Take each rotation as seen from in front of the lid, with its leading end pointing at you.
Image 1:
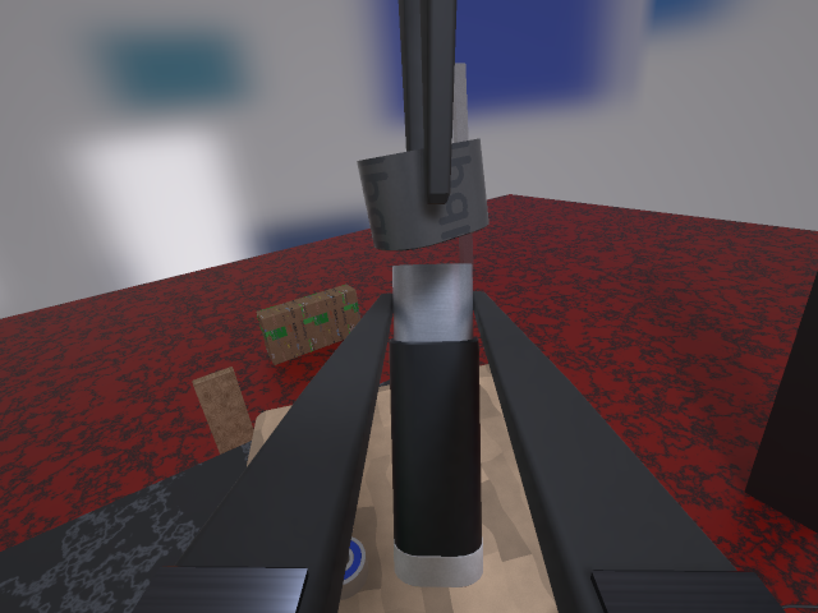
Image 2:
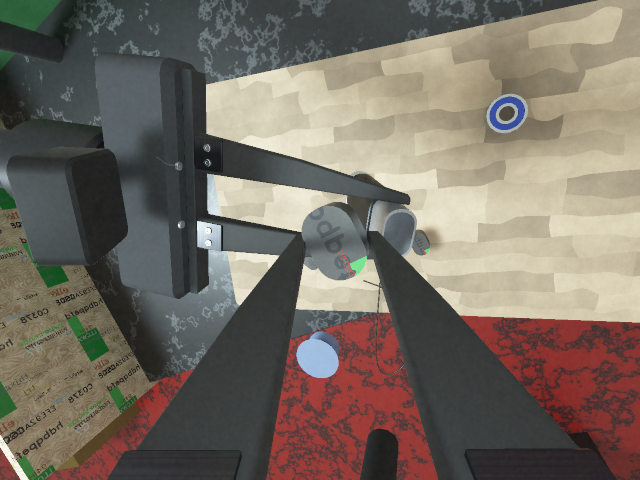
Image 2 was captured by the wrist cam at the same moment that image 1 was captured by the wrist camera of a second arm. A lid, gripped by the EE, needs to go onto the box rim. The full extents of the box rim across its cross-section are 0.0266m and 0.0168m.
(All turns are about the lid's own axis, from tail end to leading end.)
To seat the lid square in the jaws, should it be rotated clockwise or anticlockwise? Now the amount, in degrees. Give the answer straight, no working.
26 deg anticlockwise

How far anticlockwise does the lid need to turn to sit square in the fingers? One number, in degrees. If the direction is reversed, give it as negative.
+26
